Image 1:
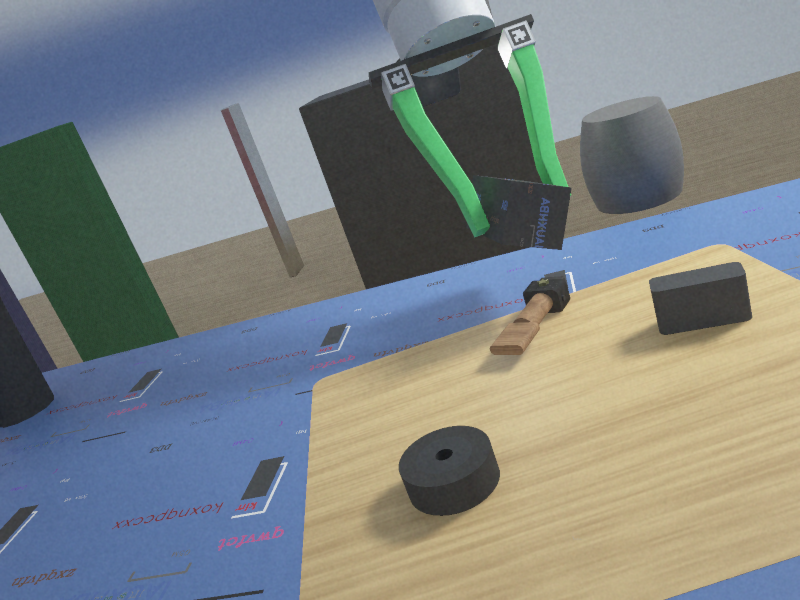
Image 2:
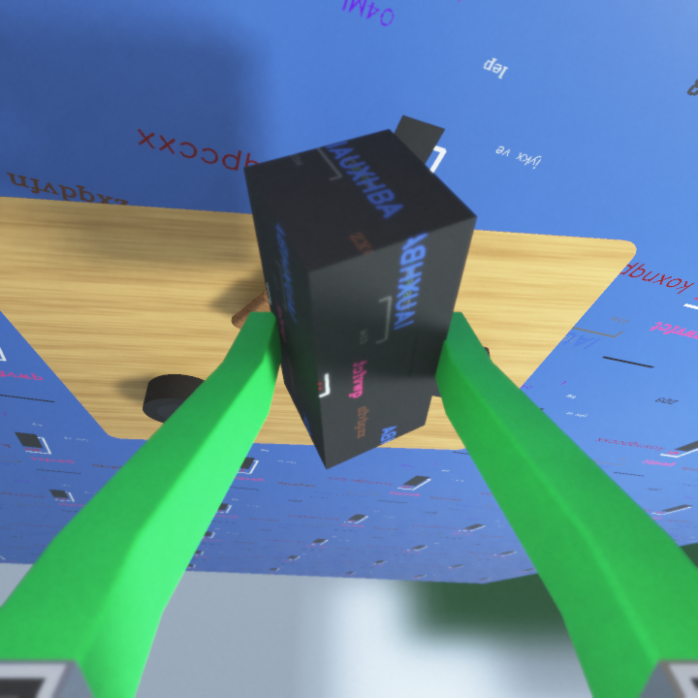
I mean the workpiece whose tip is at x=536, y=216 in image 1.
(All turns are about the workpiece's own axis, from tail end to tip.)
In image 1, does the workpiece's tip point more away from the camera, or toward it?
Toward
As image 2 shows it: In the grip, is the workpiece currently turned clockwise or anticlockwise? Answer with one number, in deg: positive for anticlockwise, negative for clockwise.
25.9
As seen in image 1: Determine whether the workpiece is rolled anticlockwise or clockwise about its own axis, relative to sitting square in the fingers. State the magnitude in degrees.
25.9° clockwise
